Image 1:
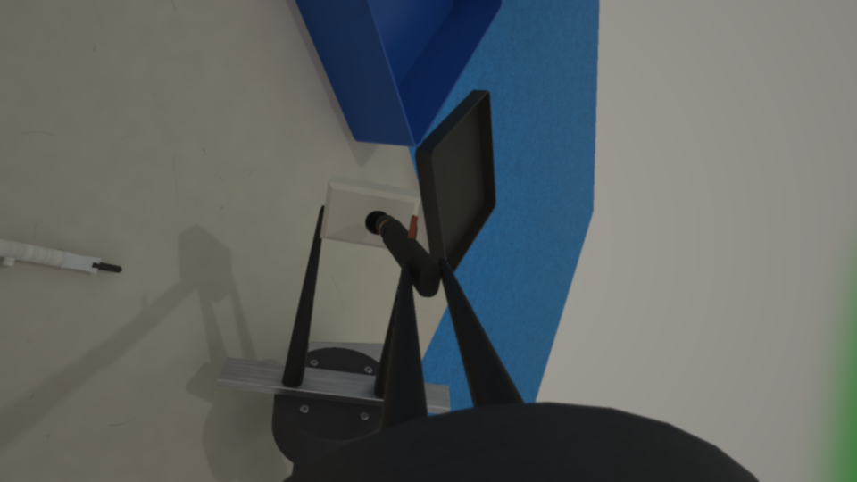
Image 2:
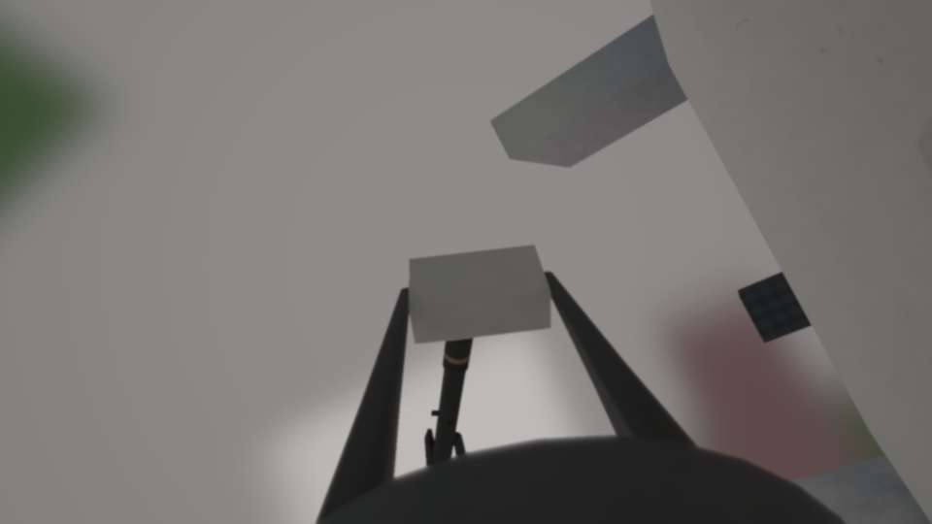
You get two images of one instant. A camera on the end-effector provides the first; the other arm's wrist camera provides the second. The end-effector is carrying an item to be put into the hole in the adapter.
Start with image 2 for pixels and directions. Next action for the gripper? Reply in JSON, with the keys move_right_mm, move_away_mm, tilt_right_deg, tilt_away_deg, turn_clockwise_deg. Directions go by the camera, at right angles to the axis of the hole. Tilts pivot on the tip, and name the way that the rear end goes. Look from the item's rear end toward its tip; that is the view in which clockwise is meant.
{"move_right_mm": 3.2, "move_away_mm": -2.4, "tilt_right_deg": 11, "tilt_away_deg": -4, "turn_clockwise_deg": 0}

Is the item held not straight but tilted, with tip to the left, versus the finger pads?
No

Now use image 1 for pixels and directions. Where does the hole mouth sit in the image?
(377, 222)

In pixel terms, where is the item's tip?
(385, 224)

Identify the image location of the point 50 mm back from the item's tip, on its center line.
(415, 262)

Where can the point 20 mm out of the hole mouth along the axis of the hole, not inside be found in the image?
(377, 237)

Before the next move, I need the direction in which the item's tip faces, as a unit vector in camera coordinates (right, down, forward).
[-0.28, -0.29, 0.91]

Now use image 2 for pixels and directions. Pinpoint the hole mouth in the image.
(468, 317)

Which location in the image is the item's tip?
(460, 333)

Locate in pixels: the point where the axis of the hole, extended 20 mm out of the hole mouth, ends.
(473, 362)

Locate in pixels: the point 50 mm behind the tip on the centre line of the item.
(446, 426)

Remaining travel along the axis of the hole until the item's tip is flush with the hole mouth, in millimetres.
8.3 mm

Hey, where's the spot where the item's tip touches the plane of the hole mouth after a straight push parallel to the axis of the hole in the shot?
(457, 314)

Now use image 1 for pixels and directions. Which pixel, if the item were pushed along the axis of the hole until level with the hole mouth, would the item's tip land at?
(385, 219)

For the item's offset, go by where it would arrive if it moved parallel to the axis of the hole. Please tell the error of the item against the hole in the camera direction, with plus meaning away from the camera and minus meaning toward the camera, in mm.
-1.8 mm

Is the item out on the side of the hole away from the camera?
No
